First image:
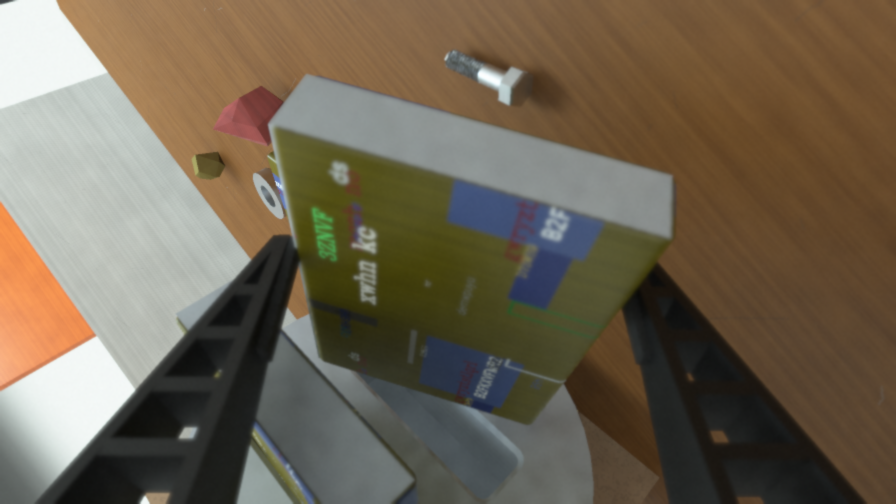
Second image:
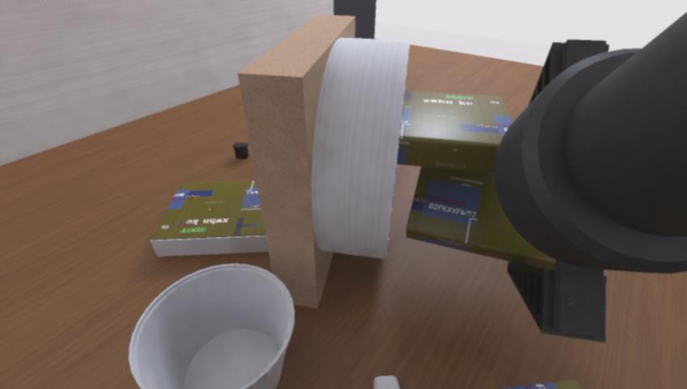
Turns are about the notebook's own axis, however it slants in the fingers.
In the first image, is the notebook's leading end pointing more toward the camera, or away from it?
Away
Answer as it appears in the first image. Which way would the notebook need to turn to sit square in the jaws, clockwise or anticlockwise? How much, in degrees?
Anticlockwise, 15°
